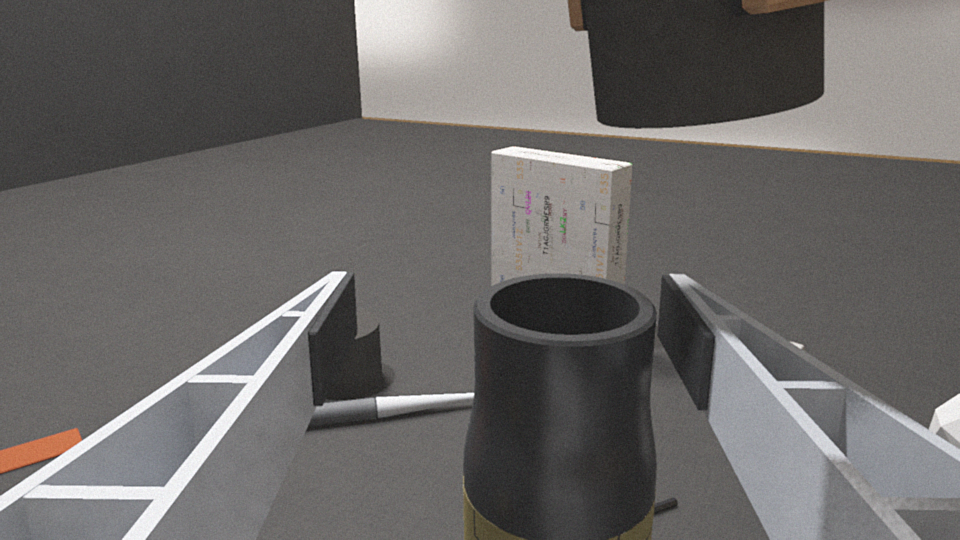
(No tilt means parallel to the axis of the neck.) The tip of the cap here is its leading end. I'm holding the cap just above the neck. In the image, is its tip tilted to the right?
Yes
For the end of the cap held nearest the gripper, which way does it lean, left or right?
left
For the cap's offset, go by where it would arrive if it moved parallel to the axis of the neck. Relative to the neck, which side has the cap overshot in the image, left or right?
Right
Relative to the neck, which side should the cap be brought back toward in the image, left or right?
Left
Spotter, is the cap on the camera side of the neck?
No
